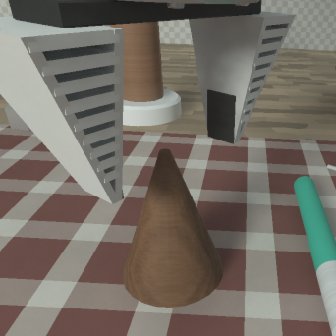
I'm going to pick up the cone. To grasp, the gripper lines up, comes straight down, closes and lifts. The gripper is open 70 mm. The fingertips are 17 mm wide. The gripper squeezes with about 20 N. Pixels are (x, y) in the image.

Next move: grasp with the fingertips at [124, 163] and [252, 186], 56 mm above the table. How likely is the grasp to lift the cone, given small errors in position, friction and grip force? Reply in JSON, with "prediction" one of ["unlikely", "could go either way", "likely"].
{"prediction": "could go either way"}
